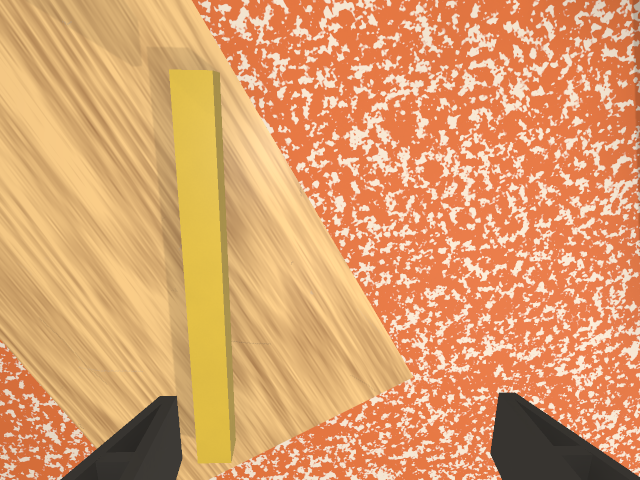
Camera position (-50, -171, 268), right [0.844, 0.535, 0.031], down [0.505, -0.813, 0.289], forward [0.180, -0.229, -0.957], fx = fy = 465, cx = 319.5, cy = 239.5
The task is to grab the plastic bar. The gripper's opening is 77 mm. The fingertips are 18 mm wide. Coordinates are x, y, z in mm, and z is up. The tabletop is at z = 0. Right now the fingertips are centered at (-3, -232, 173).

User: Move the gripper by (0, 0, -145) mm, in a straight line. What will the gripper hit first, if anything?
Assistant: Nothing

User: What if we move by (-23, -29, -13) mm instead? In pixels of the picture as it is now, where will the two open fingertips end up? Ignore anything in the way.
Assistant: (67, 437) and (348, 433)

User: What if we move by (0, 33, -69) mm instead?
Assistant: (270, 235) and (477, 235)

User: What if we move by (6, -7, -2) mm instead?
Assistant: (190, 451) and (492, 447)
